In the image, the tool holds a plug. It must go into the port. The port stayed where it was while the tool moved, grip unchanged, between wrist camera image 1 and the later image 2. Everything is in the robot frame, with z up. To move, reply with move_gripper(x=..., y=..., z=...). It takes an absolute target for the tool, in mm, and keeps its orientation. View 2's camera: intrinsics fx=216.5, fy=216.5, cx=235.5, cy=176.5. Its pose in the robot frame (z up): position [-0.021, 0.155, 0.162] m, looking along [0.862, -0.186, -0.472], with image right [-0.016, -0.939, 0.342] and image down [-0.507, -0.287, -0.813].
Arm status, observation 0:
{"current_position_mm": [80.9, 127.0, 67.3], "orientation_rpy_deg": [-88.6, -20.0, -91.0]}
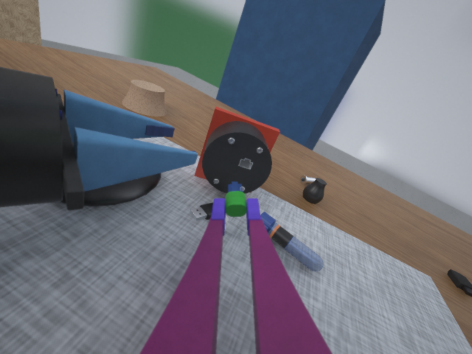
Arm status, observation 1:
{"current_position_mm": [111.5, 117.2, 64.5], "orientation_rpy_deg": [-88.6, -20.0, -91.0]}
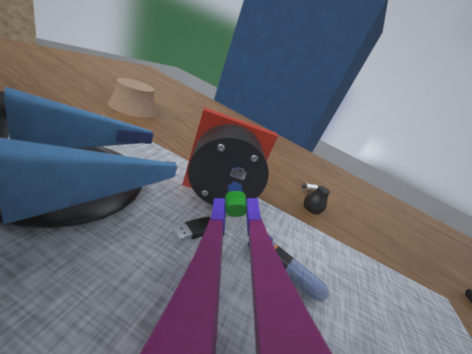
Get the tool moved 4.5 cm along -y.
move_gripper(x=111.5, y=72.2, z=64.5)
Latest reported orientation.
[-88.6, -20.0, -91.0]
